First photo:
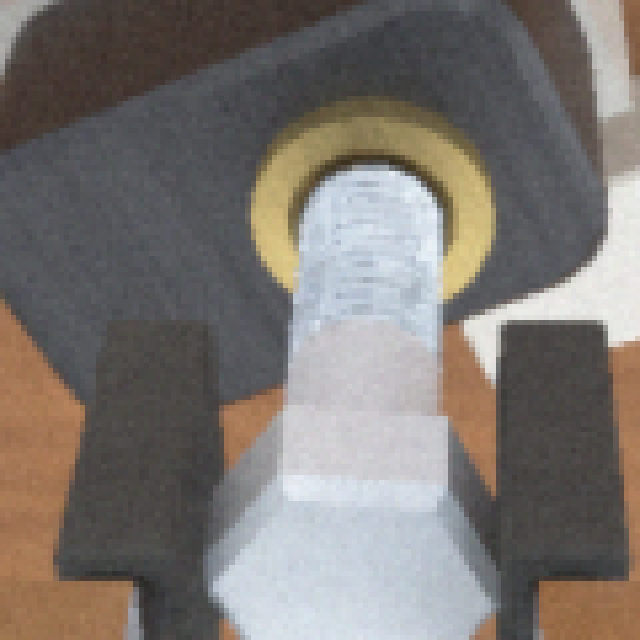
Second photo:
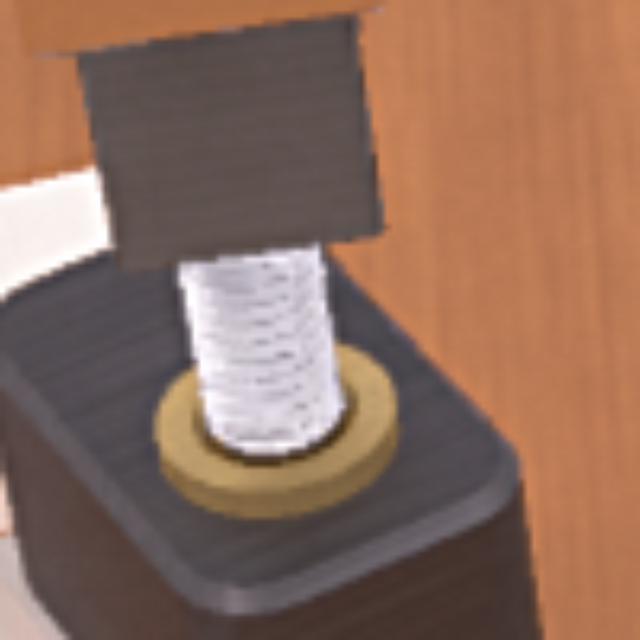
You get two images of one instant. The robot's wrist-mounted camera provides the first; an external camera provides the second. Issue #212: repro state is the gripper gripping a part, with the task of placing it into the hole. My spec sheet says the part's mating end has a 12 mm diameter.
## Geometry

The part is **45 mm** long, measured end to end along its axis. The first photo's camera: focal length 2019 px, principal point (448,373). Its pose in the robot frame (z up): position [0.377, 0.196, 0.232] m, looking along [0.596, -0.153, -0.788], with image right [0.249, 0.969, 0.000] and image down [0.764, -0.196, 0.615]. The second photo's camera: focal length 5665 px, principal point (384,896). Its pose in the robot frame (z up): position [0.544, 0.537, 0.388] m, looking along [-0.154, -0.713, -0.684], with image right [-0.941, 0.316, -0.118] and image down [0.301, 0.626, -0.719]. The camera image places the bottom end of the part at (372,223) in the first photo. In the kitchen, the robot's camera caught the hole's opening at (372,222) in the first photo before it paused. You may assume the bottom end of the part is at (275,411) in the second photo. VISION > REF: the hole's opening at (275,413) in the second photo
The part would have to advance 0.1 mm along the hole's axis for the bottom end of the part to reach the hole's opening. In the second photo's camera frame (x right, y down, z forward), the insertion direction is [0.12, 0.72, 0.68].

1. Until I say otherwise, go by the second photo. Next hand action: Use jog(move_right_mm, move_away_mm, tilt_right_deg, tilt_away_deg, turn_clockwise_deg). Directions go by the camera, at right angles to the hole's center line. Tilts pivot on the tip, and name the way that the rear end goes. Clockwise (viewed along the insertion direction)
jog(0.0, 0.0, 0, 0, 0)
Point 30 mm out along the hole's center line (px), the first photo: (360,452)
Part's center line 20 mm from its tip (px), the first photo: (364,368)
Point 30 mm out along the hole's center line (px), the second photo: (226,125)
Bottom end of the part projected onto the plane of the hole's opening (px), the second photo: (275,413)
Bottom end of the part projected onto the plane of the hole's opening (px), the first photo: (372,222)
